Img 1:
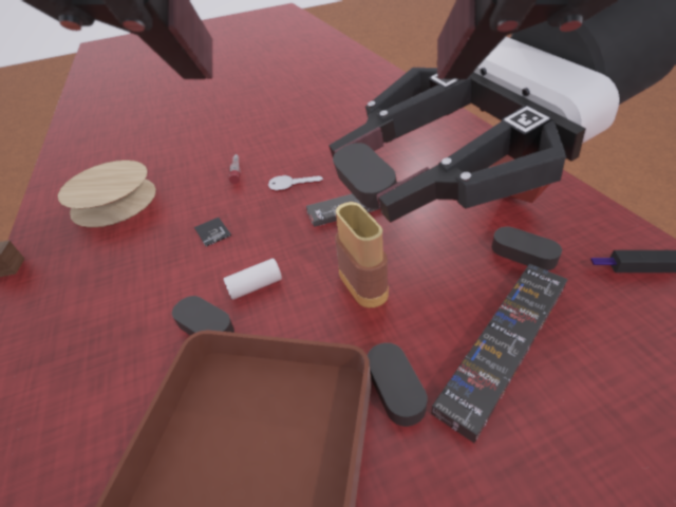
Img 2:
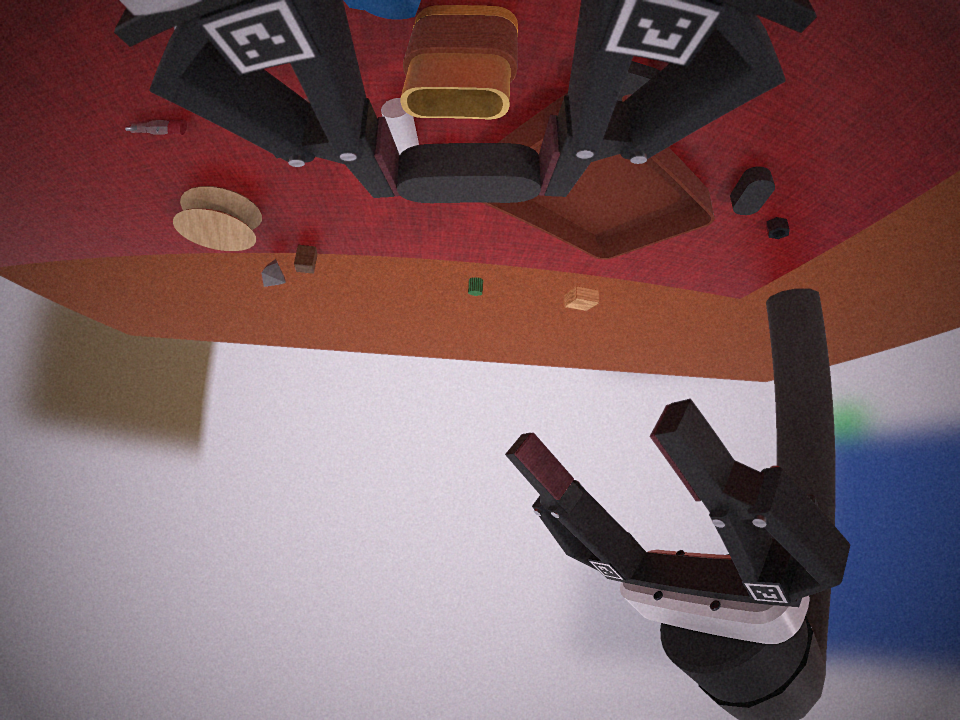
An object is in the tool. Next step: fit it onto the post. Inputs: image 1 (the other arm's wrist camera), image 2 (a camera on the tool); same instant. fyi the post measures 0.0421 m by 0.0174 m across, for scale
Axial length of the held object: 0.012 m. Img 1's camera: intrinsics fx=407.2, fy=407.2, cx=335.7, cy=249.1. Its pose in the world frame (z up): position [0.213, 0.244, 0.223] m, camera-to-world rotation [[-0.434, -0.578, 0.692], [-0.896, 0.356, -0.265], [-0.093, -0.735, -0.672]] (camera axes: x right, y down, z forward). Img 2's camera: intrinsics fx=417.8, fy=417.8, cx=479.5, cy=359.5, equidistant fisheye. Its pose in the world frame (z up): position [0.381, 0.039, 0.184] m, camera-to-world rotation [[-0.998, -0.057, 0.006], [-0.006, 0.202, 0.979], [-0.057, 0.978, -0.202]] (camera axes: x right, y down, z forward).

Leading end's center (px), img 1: (367, 182)
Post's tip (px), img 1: (358, 220)
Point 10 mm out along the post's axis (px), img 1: (357, 207)
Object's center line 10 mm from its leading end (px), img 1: (363, 169)
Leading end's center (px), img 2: (469, 158)
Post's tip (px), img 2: (454, 103)
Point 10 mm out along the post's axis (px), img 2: (452, 120)
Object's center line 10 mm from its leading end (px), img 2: (468, 184)
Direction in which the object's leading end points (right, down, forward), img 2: [0.00, -1.00, 0.00]
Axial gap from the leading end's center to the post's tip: 31.6 mm
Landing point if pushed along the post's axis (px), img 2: (475, 97)
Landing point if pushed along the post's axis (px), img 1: (369, 225)
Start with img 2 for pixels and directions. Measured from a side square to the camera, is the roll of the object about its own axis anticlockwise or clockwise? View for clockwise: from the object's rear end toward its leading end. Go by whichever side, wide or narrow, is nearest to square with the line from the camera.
Anticlockwise
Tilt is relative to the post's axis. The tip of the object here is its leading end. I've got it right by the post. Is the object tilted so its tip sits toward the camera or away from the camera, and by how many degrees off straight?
Tip toward the camera, 11°
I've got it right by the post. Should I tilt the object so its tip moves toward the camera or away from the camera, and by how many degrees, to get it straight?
Tip away from the camera, 11°
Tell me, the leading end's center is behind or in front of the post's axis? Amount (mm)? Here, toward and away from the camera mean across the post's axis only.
In front, 4.3 mm
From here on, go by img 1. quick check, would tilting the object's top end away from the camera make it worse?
no
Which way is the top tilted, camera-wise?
Toward the camera.
